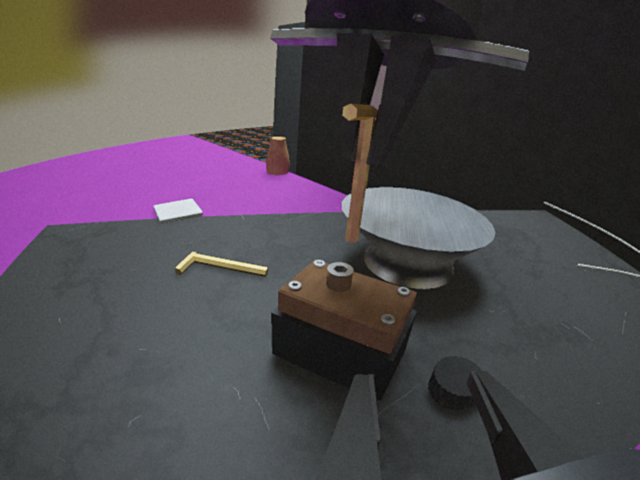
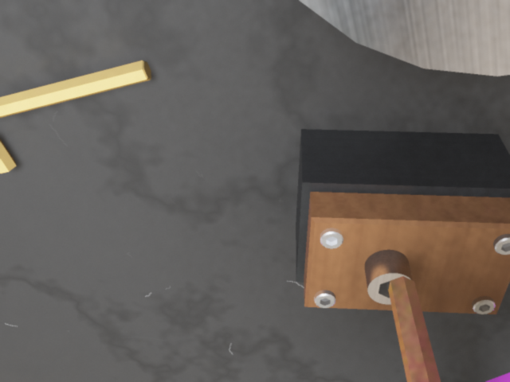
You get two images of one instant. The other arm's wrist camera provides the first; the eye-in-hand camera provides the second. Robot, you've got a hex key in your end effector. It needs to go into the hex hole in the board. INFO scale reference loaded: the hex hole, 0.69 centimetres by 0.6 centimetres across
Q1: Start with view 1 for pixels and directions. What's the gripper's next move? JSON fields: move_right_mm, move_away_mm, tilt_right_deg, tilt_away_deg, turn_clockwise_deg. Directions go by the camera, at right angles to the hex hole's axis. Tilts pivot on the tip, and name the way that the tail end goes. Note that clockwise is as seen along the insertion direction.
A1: {"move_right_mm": -3.5, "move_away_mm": -11.2, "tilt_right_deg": -1, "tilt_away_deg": -3, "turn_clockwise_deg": 0}
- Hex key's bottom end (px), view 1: (351, 240)
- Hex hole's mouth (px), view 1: (340, 269)
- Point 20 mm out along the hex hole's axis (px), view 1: (345, 228)
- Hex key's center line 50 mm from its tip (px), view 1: (366, 132)
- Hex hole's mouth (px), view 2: (390, 289)
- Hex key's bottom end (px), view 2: (400, 284)
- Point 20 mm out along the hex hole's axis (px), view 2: (403, 355)
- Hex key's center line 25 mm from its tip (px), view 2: (422, 376)
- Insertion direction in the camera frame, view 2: [0.05, -0.61, 0.79]
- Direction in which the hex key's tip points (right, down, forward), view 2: [0.05, -0.57, 0.82]
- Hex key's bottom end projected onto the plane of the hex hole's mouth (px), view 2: (394, 256)
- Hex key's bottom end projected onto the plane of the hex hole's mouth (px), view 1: (349, 257)

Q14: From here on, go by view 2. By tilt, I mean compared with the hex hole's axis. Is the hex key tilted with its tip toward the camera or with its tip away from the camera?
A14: It's tilted 3° with its tip away from the camera.

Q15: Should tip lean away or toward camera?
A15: toward

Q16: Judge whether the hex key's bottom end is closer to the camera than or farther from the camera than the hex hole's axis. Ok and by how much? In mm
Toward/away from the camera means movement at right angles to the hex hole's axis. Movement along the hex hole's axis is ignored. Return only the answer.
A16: Closer, 11.5 mm
